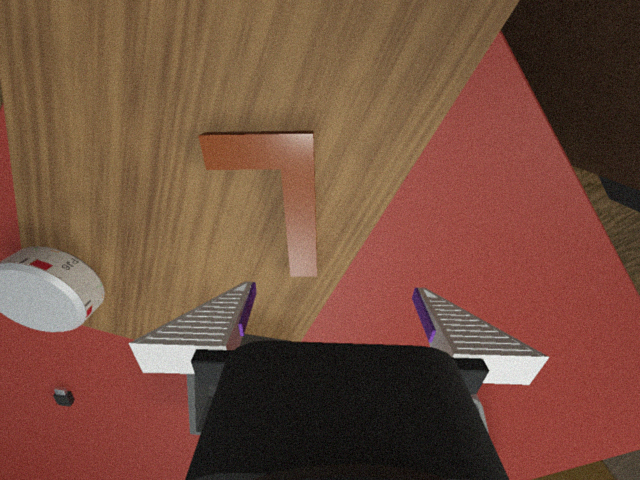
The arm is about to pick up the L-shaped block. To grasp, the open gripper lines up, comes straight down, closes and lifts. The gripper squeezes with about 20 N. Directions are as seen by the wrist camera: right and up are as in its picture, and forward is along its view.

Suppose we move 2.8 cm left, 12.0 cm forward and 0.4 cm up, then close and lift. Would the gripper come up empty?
No.

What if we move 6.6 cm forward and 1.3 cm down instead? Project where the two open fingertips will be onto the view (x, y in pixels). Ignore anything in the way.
(276, 289) and (384, 292)

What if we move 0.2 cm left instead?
(252, 287) and (409, 292)
